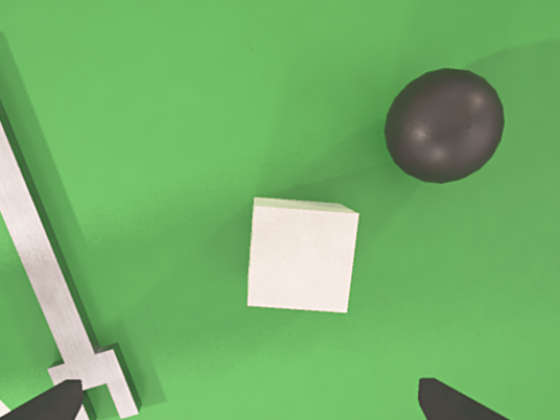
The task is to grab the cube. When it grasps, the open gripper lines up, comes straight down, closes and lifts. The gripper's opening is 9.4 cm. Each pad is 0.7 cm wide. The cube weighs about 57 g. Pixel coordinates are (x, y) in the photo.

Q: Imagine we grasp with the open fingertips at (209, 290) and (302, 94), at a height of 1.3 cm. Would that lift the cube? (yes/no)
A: no
